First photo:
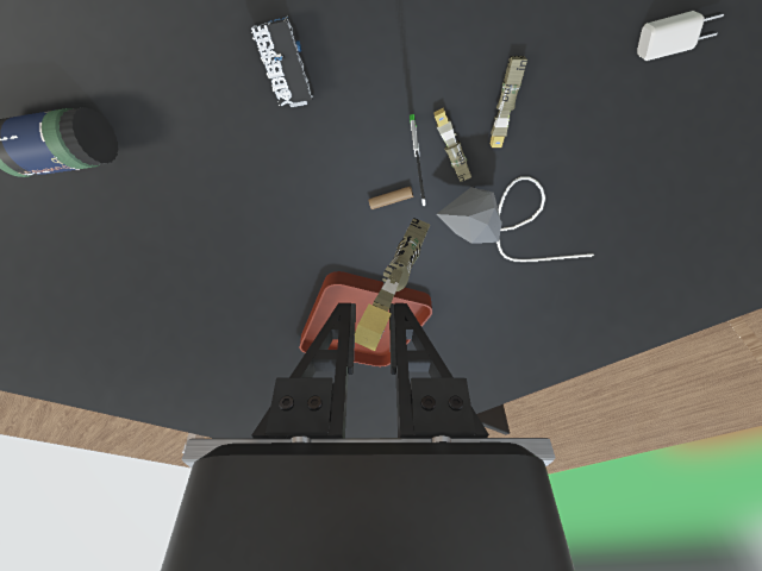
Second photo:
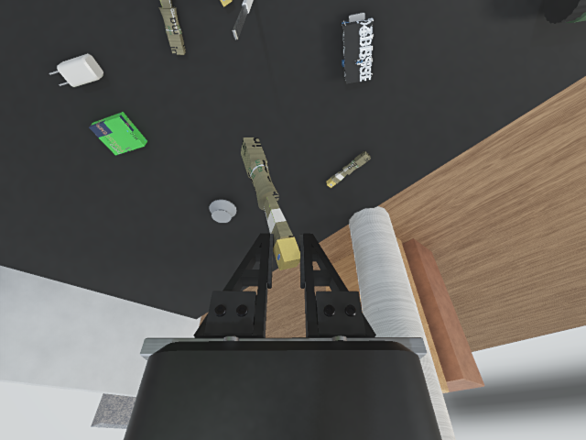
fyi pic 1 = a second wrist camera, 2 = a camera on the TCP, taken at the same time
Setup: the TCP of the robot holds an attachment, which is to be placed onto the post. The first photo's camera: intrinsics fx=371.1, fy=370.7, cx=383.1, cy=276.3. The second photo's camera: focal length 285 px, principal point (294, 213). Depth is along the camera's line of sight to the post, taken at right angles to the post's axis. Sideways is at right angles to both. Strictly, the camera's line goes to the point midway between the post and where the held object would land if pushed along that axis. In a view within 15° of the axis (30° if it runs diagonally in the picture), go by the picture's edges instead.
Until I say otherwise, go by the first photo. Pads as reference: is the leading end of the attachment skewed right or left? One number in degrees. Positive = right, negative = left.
18
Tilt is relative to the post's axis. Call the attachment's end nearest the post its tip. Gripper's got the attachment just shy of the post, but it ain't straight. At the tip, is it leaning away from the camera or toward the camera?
Away
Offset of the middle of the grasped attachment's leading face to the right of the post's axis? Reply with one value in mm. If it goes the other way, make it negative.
-5.4
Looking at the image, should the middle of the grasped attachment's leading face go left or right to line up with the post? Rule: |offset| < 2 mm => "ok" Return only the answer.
Right
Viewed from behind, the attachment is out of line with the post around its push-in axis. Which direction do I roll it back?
Counterclockwise
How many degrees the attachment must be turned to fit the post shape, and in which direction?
27° counterclockwise
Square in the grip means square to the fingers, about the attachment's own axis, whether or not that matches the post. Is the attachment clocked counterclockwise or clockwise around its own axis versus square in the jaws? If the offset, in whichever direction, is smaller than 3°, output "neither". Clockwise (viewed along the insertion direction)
Clockwise
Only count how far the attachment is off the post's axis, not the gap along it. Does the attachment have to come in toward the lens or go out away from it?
out
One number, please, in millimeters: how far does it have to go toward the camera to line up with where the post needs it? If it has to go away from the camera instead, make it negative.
-37.7 mm
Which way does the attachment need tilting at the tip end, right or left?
Left
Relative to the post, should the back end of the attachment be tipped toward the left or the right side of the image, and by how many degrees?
Toward the right side, 16 degrees
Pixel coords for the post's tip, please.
(423, 202)
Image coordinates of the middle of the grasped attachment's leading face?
(418, 230)
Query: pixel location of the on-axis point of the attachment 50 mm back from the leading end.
(389, 290)
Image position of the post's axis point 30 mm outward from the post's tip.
(427, 230)
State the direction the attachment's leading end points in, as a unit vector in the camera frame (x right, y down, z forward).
[0.30, -0.57, 0.76]
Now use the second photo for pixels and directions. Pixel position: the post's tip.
(235, 35)
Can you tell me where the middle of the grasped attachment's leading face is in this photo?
(249, 145)
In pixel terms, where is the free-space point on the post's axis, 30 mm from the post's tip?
(228, 52)
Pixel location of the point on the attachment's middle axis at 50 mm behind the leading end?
(273, 215)
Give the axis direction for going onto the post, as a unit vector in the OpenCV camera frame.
[-0.01, -0.74, 0.67]
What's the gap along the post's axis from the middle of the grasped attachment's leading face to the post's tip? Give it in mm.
71.3 mm
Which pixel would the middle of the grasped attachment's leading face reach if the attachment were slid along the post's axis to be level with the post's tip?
(258, 89)
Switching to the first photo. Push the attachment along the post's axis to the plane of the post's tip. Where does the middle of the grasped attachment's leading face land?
(409, 155)
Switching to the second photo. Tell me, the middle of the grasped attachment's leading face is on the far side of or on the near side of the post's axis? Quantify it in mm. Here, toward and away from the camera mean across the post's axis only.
Far side, 29.4 mm
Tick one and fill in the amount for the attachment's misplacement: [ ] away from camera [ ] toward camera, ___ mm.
Away from camera, 29.4 mm
